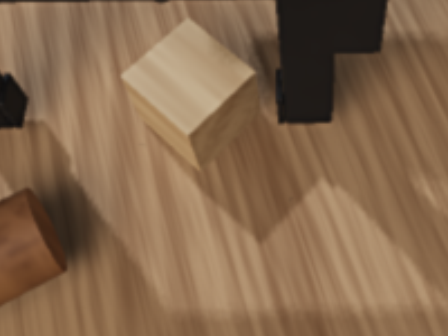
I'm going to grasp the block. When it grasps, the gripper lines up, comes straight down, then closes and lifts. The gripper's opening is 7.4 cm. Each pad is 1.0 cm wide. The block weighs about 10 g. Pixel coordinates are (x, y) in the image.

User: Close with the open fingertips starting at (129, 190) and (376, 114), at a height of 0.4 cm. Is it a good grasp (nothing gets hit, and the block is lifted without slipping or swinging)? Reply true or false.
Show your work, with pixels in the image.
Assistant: Way in: clear.
The fingers overlap it by 2.2 cm from their tips.
They meet a corner or a slope.
That's too steep for friction to hold.
Answer: false
